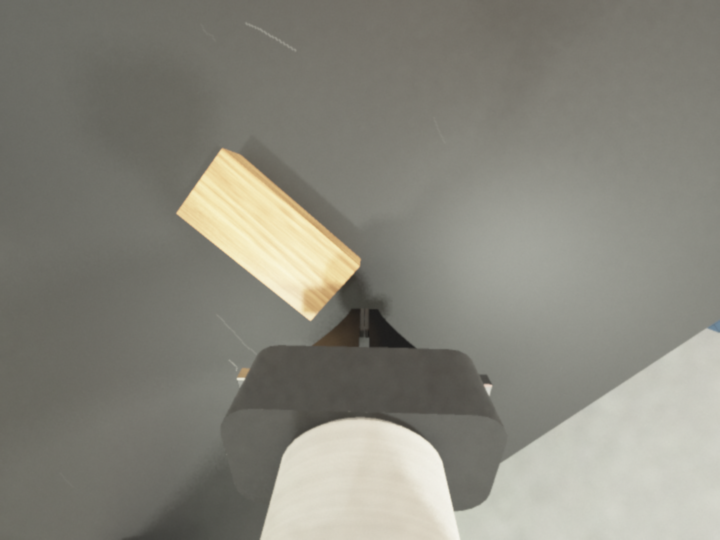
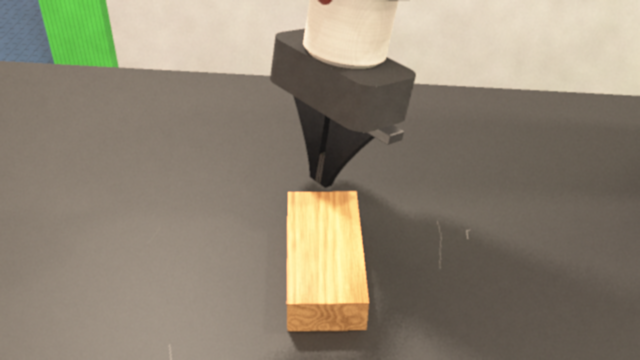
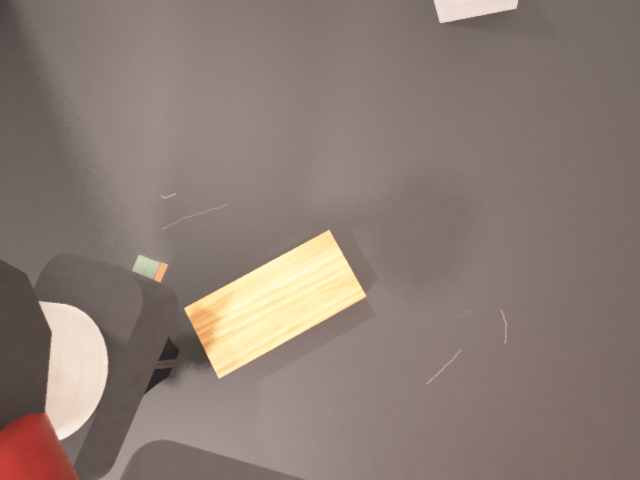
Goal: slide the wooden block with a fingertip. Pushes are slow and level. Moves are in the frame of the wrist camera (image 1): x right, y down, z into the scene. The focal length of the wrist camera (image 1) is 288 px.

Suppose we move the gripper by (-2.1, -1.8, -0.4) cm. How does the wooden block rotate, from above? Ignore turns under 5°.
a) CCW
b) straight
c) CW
b

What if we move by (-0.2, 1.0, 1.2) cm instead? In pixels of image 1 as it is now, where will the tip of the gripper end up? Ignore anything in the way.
(360, 325)

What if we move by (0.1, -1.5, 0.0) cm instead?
(366, 284)

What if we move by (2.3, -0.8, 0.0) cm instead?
(407, 296)
